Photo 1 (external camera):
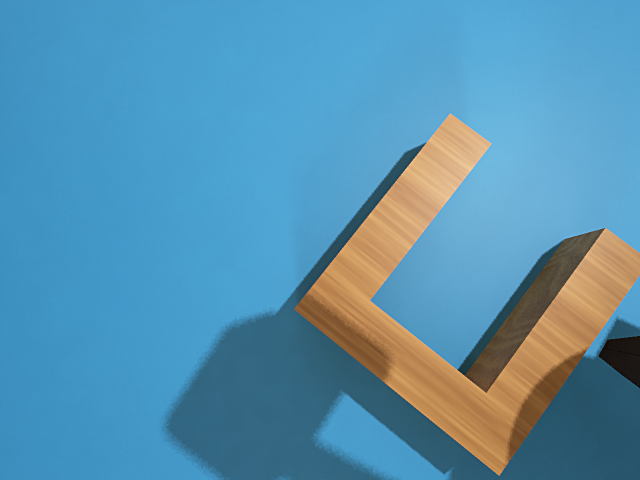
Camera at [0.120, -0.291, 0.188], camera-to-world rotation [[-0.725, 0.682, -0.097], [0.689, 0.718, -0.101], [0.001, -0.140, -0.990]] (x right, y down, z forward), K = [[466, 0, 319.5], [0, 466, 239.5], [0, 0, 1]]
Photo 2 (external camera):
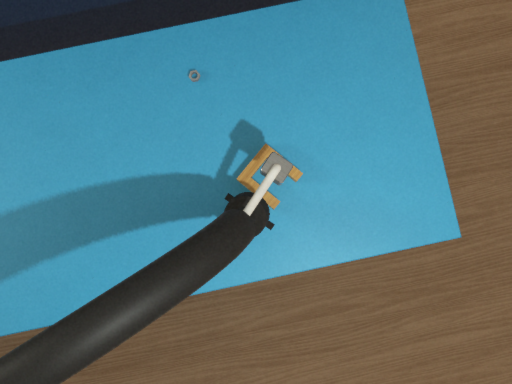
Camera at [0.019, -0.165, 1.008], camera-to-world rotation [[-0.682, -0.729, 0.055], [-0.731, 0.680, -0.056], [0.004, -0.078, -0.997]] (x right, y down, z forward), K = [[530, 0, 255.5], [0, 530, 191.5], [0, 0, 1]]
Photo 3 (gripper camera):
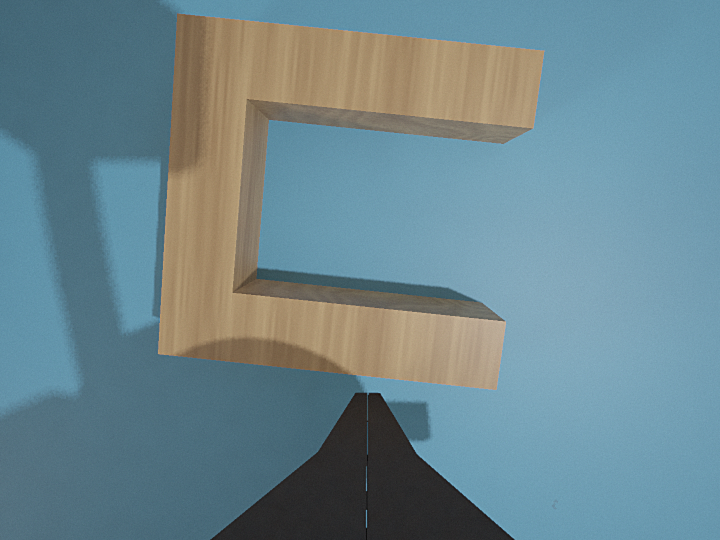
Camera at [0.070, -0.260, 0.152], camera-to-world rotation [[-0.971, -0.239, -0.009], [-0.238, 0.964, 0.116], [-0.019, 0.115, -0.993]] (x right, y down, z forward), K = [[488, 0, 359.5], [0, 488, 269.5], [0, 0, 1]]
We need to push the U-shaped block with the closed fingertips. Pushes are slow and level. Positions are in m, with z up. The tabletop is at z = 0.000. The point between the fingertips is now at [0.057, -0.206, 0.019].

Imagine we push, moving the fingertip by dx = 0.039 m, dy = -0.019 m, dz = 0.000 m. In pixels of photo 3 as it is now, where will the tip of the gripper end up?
[248, 312]

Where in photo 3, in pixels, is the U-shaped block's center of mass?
[318, 206]

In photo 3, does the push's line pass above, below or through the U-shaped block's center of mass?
Below it

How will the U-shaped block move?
It slides, and turns clockwise by about 15° (seen from above).
